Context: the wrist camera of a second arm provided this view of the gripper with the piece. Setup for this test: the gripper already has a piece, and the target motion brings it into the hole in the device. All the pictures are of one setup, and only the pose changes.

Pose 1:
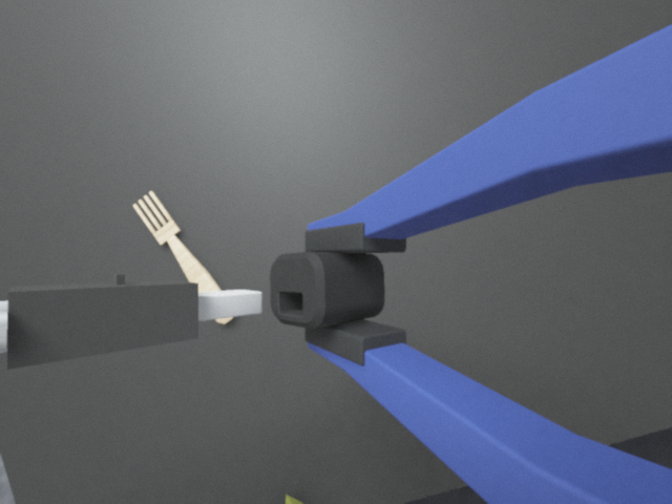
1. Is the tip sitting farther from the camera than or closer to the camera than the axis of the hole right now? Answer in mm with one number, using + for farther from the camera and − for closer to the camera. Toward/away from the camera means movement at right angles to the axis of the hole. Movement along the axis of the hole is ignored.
6.3
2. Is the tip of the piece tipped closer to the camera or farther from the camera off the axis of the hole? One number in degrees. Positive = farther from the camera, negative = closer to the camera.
-1
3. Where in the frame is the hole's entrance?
(289, 303)
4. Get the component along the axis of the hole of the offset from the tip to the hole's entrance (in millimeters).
9.9 mm

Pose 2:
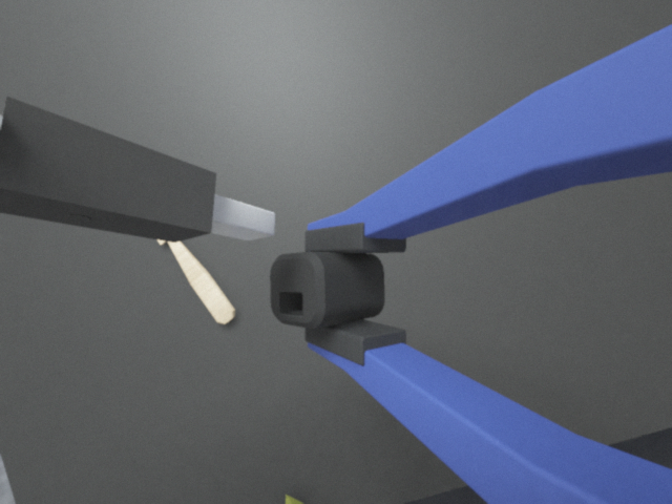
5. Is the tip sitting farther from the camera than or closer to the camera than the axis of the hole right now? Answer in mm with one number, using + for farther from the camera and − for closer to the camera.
-3.9
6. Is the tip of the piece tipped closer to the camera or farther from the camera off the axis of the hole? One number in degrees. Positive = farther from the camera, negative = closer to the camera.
6
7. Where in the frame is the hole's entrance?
(289, 303)
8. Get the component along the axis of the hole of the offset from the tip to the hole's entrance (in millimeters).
12.5 mm

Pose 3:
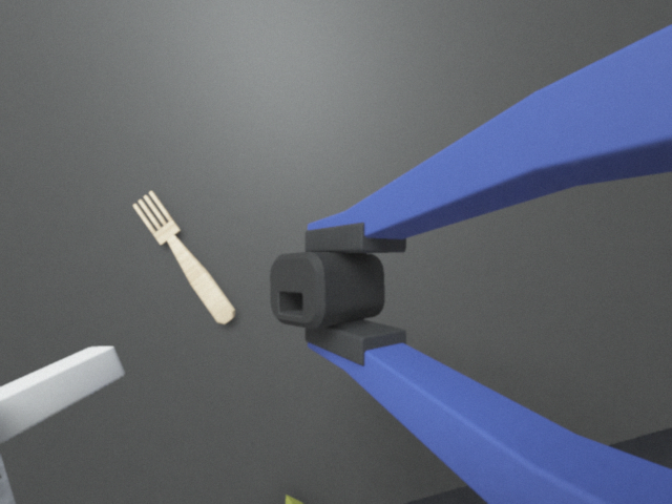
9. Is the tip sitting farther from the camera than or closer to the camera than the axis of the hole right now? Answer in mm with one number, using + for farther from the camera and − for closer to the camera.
-1.3
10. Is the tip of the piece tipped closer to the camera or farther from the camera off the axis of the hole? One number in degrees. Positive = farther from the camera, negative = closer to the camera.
9
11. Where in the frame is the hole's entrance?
(289, 303)
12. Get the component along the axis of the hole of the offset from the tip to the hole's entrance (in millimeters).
49.3 mm

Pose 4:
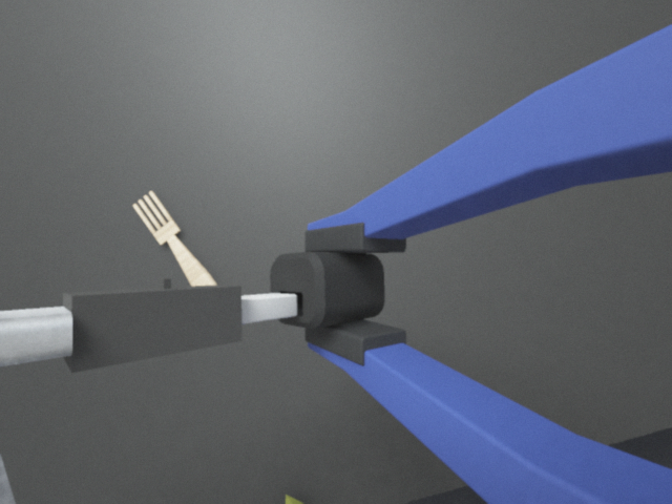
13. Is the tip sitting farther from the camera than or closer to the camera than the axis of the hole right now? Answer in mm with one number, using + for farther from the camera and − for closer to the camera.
0.0
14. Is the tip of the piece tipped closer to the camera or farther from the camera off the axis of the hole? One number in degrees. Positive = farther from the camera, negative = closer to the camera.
0
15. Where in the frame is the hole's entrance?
(289, 303)
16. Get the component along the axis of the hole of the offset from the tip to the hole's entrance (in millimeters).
1.6 mm

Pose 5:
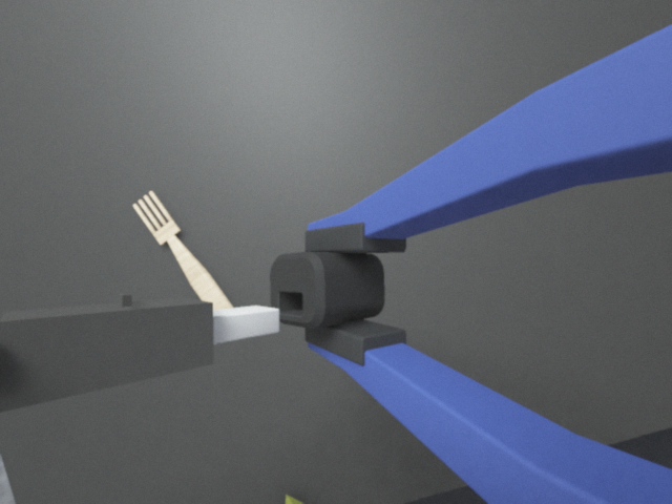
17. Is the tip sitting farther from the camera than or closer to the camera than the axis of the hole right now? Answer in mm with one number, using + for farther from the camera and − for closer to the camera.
-3.2
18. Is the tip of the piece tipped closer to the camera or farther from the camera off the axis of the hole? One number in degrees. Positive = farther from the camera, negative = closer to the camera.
0
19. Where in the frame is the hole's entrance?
(289, 303)
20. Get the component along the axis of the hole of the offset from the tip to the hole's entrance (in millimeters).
10.6 mm

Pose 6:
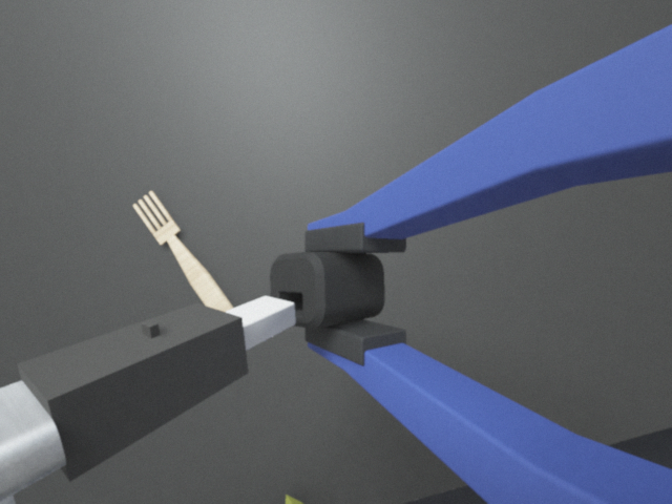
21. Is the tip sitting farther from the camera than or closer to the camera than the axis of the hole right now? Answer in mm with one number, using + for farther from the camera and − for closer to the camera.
-5.6
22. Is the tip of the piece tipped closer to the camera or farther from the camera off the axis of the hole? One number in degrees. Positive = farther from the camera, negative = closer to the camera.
7
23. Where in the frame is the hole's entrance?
(289, 303)
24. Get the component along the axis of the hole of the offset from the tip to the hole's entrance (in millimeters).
7.6 mm

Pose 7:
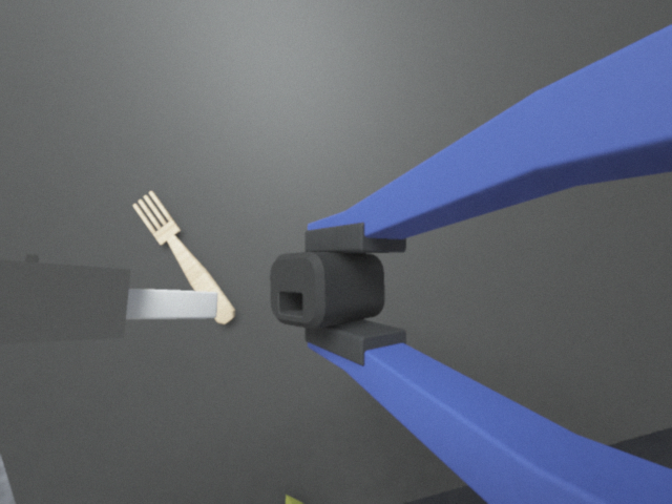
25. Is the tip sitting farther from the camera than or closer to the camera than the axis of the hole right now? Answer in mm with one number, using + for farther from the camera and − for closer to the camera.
0.2
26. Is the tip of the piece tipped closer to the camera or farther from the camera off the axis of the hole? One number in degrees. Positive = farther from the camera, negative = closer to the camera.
-1
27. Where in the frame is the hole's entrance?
(289, 303)
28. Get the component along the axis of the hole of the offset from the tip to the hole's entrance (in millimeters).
26.4 mm

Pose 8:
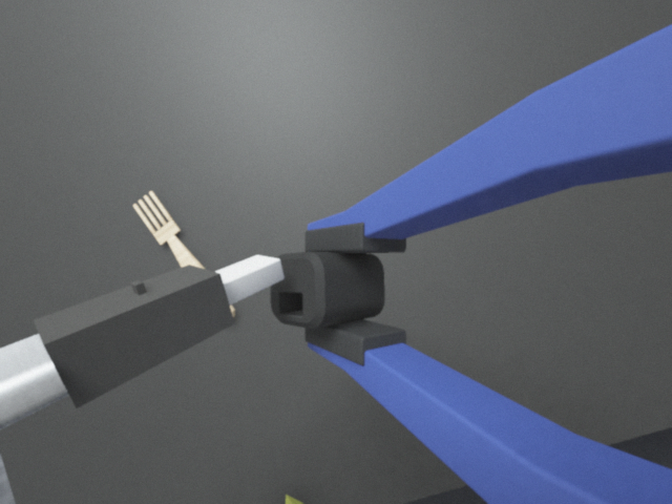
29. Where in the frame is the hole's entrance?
(289, 303)
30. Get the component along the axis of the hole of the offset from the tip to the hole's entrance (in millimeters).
6.8 mm
